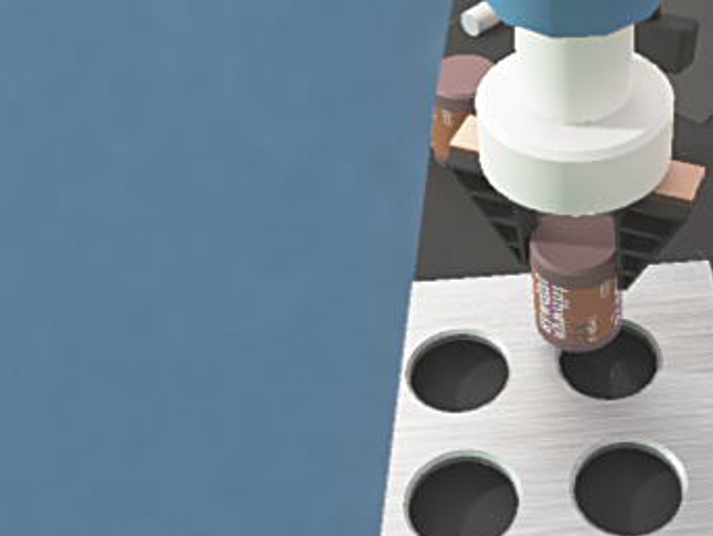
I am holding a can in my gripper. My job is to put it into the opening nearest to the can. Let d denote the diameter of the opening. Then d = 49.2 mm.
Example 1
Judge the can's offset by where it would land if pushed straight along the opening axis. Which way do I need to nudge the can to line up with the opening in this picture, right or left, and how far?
Right, 15.0 mm
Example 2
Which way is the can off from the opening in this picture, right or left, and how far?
Left, 15.0 mm
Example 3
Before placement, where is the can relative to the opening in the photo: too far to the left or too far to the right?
It's too far to the left.
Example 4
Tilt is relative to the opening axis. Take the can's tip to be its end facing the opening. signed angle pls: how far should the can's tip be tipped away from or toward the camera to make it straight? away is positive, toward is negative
-2.9°
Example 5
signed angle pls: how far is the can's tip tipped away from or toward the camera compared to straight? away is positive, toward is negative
+2.9°
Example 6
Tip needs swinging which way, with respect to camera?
Toward the camera.
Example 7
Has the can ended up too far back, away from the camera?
Yes
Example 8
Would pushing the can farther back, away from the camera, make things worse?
Yes
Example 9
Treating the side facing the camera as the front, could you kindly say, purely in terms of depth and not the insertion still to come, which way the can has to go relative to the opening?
Toward the front
